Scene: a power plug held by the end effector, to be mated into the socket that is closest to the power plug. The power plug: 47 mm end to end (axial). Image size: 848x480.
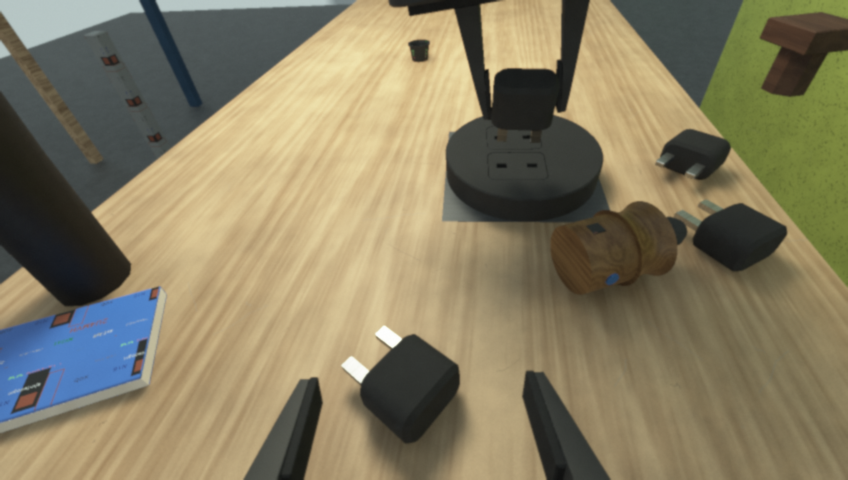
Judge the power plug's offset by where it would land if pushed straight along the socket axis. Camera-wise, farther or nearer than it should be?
Nearer
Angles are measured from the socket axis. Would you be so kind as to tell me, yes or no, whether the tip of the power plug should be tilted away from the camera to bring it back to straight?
No
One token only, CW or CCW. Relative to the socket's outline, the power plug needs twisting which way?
CCW
